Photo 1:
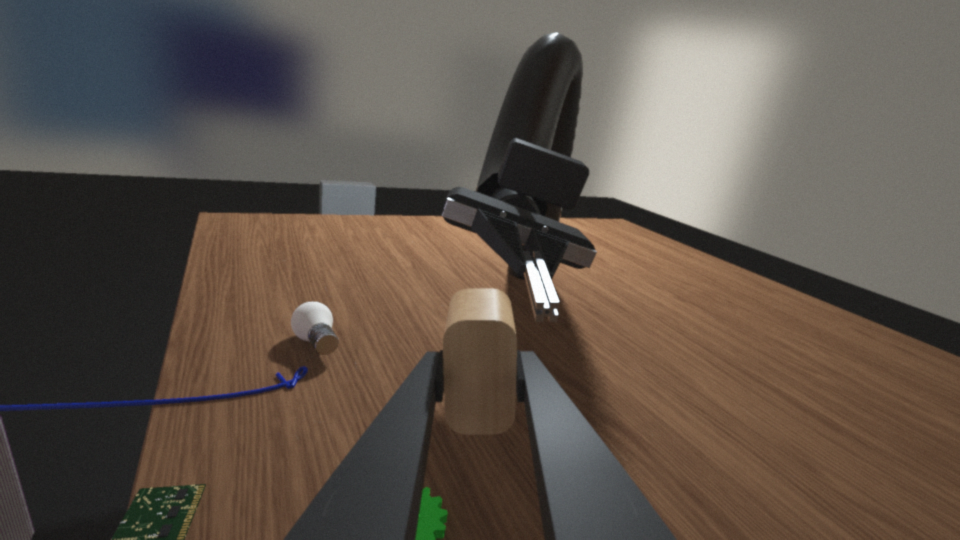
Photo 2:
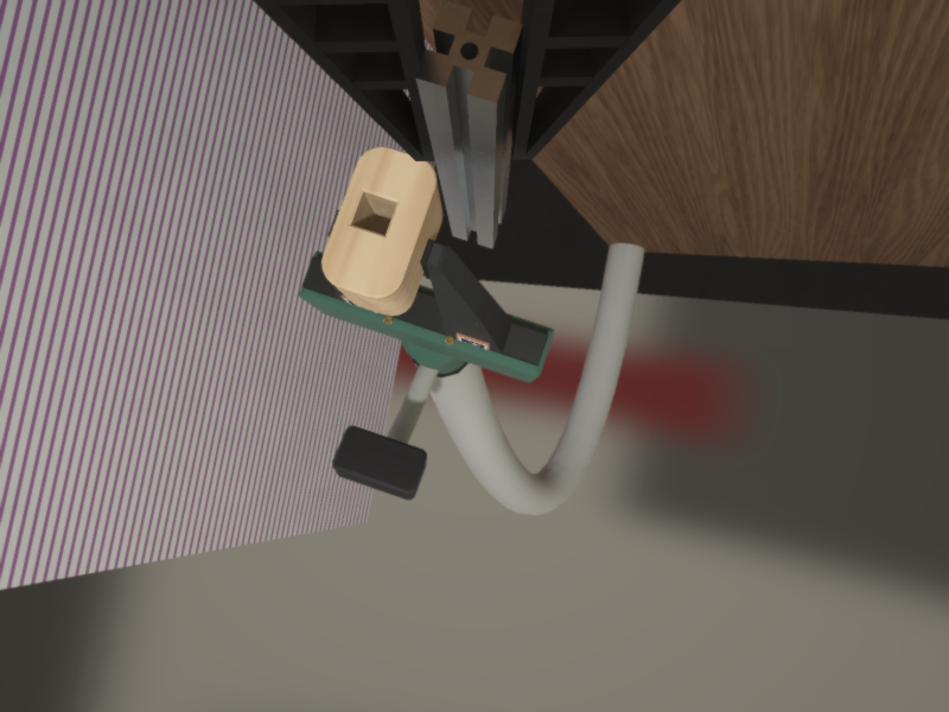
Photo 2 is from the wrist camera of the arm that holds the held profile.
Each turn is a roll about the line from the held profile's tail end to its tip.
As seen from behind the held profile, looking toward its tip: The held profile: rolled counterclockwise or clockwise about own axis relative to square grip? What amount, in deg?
clockwise, 19°
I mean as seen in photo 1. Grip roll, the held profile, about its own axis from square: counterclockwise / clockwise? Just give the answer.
counterclockwise
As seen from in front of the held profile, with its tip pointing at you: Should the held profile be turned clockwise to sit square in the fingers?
yes
